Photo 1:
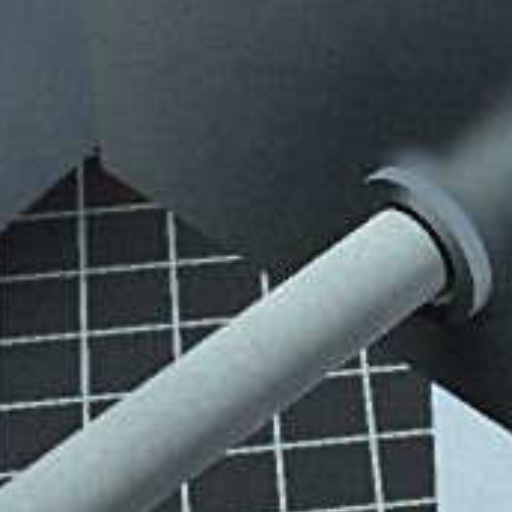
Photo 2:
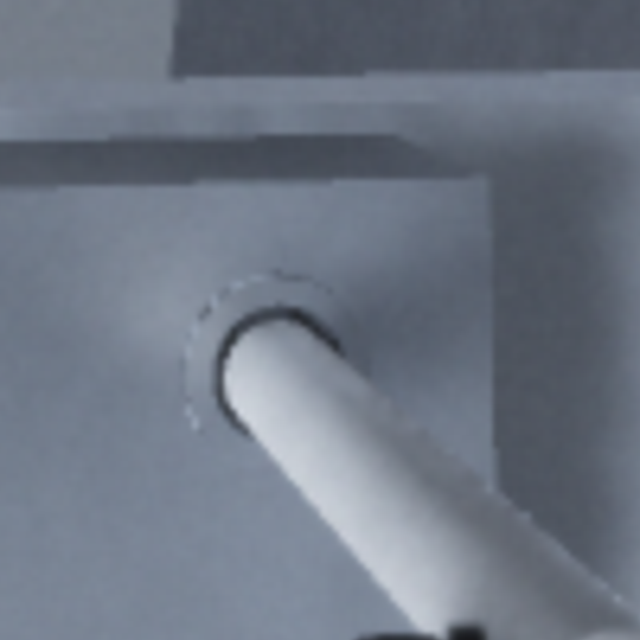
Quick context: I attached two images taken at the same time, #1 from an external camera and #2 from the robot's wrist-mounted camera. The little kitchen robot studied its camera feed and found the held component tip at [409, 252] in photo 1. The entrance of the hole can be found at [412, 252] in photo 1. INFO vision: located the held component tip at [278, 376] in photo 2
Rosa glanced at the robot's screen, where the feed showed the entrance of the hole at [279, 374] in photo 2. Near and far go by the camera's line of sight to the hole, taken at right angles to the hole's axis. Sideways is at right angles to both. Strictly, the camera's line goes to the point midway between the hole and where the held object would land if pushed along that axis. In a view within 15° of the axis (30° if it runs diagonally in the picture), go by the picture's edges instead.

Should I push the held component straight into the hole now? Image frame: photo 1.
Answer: Yes. It's lined up and straight, so guide it straight in.
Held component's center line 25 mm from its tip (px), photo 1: [148, 445]
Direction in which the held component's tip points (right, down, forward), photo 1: [0.63, -0.48, 0.61]
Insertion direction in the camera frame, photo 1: [0.63, -0.48, 0.61]
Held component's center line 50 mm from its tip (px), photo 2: [428, 527]
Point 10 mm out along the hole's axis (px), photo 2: [303, 398]
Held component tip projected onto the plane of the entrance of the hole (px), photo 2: [278, 376]
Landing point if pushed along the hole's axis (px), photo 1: [411, 251]
